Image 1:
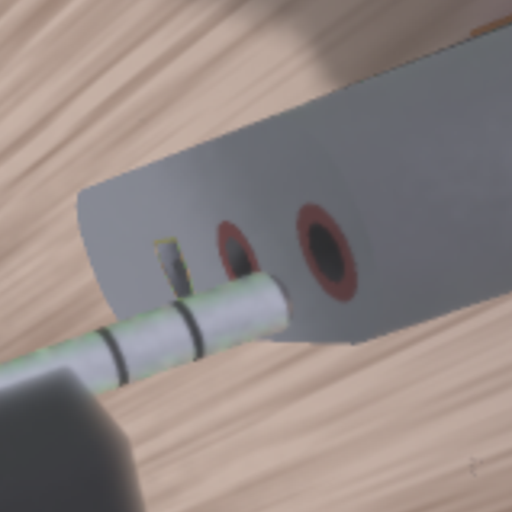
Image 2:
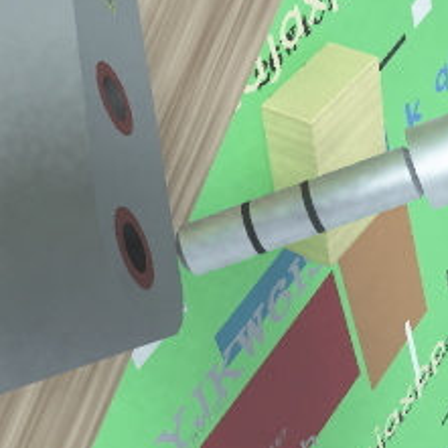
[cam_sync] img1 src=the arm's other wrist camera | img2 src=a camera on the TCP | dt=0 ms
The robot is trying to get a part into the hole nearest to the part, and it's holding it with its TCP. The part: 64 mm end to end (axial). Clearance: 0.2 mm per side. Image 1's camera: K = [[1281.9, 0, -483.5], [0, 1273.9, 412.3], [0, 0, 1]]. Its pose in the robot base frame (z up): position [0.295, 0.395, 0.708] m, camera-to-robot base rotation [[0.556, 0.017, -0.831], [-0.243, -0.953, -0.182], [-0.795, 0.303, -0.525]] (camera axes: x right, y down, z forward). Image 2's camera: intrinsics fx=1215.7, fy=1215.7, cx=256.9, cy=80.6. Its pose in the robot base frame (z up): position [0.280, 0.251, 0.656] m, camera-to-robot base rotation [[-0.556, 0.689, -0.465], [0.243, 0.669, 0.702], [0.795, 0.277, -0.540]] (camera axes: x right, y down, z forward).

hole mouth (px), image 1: [326, 252]
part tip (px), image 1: [281, 297]
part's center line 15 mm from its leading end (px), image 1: [129, 350]
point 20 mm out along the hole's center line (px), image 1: [128, 322]
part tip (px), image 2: [182, 252]
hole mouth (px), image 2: [134, 247]
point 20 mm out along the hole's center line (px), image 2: [282, 194]
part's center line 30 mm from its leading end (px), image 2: [419, 169]
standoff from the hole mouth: 7.0 mm
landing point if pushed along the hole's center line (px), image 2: [130, 271]
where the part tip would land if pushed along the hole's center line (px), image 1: [354, 271]
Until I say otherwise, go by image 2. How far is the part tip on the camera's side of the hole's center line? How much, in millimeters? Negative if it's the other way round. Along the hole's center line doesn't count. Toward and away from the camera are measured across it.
+4.2
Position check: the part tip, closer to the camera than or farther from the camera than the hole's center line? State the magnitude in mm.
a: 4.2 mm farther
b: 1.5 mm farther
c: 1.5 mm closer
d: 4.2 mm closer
d
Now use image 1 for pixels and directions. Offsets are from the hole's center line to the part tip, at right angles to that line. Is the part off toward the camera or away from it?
toward
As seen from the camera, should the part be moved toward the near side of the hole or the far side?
far
